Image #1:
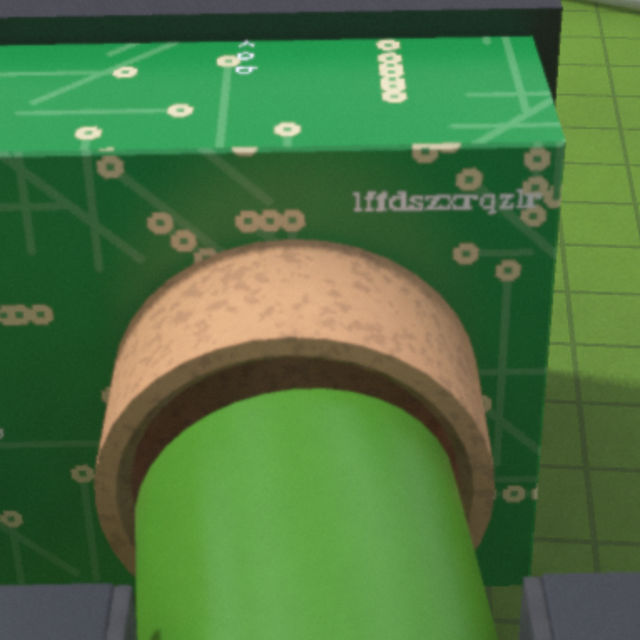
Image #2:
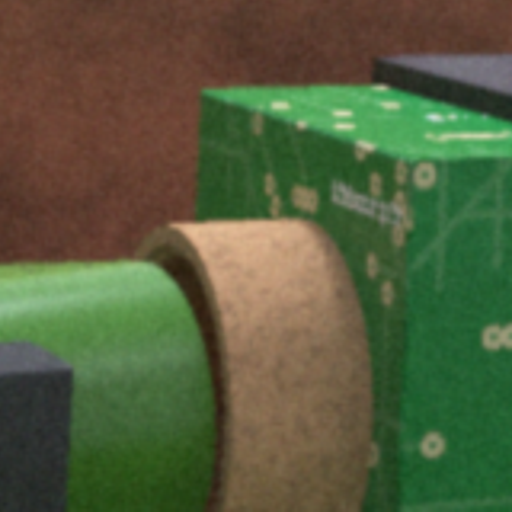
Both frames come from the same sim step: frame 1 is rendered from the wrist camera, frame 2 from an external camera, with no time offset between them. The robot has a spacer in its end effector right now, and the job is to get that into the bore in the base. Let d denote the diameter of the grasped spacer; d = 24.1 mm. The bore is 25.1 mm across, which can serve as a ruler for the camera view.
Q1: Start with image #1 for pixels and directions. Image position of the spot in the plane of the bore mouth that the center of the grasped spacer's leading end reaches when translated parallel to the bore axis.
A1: [297, 495]
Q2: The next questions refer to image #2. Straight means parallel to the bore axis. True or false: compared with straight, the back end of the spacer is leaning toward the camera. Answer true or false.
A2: true
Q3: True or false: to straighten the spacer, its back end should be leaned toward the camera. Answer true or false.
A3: false
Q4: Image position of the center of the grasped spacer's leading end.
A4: [151, 404]
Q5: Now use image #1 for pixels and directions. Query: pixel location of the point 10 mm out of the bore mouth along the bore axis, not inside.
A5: [294, 599]
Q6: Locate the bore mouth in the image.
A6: [295, 496]
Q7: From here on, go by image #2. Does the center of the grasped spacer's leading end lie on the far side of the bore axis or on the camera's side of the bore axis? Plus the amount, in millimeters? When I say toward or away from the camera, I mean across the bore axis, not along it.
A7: Camera's side, 0.2 mm
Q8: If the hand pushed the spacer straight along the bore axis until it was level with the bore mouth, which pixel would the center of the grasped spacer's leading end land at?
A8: [169, 403]
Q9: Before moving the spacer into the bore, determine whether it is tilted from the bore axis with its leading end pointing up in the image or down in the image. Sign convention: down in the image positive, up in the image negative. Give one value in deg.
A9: -4.0
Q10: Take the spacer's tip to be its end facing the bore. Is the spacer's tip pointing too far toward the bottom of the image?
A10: No
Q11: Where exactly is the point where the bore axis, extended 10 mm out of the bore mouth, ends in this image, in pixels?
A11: [54, 413]
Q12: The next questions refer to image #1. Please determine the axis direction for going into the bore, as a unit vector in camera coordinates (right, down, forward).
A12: [-0.02, -0.50, 0.87]
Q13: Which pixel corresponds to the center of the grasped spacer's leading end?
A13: [297, 510]
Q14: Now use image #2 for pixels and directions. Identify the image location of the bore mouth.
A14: [168, 404]
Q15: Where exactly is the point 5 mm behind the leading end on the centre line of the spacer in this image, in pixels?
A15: [96, 413]
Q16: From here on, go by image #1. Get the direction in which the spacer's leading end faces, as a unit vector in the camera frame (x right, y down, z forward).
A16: [-0.13, -0.53, 0.84]
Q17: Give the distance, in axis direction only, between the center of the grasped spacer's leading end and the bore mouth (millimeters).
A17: 1.6 mm
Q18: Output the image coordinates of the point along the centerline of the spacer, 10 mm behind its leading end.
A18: [312, 618]
